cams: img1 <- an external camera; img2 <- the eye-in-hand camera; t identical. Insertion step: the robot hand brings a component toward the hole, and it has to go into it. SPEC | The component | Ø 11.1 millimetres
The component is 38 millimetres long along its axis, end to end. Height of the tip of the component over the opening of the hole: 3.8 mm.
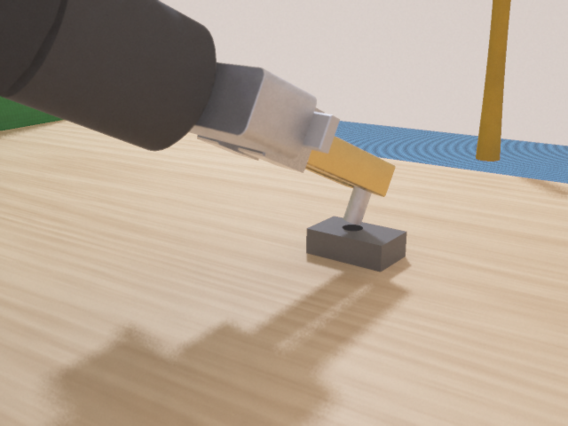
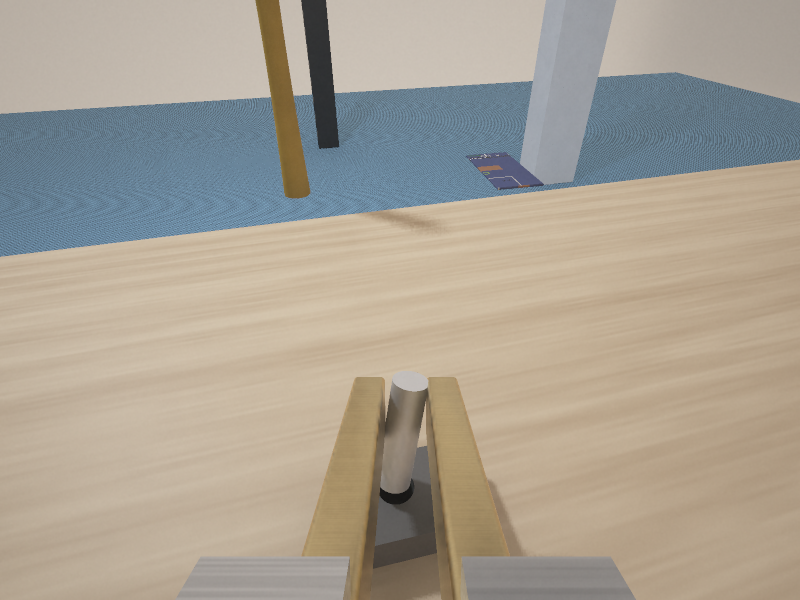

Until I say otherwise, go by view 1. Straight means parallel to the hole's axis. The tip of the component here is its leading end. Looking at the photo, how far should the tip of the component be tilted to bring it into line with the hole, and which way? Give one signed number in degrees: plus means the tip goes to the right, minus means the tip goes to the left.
17°

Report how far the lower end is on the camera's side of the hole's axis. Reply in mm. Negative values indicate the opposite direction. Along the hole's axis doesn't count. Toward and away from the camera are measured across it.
-0.5

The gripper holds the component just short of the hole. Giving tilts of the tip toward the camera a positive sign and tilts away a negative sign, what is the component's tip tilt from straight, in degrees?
+6°
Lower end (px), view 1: (352, 221)
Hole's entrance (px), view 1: (352, 227)
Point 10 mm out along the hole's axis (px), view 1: (353, 211)
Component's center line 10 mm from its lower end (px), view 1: (357, 205)
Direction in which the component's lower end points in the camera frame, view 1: [-0.30, 0.93, 0.22]
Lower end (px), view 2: (393, 480)
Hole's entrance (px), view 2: (395, 486)
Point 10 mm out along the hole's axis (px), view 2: (395, 469)
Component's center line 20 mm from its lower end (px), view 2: (402, 430)
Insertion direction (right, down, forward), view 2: [0.00, 0.80, 0.60]
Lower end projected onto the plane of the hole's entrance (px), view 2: (393, 486)
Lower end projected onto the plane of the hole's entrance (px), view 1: (351, 227)
